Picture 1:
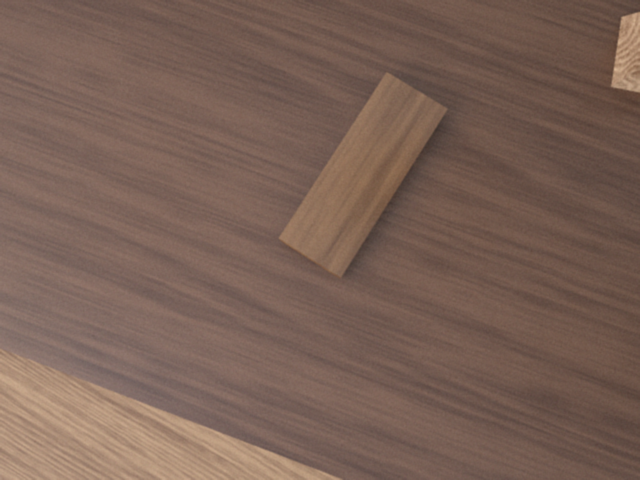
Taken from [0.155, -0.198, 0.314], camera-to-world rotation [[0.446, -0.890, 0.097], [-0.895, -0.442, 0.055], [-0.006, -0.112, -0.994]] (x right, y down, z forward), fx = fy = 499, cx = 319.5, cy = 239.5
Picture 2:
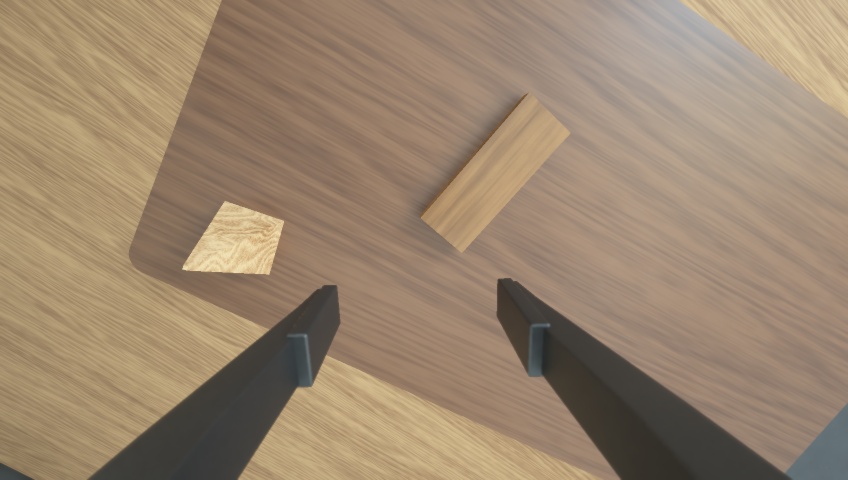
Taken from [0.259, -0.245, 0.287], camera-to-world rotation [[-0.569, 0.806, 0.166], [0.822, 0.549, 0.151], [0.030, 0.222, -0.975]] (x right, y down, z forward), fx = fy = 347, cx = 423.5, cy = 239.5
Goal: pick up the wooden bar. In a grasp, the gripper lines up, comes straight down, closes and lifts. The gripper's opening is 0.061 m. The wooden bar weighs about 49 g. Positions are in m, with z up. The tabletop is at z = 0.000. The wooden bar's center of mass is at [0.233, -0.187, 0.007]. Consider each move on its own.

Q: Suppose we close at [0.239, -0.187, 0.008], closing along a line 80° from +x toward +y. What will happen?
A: It's held firmly, and lifts cleanly.

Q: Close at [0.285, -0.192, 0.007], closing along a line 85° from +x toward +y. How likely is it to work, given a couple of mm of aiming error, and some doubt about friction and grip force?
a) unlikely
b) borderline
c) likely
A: c

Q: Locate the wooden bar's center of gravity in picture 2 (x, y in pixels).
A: [491, 176]

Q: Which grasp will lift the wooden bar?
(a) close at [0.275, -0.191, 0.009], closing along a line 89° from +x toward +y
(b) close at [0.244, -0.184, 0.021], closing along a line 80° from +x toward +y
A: (a)

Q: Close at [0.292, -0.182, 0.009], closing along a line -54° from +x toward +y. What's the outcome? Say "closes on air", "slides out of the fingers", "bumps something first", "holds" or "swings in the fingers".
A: slides out of the fingers

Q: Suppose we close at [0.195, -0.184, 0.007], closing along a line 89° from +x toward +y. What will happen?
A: It's held firmly, and lifts cleanly.
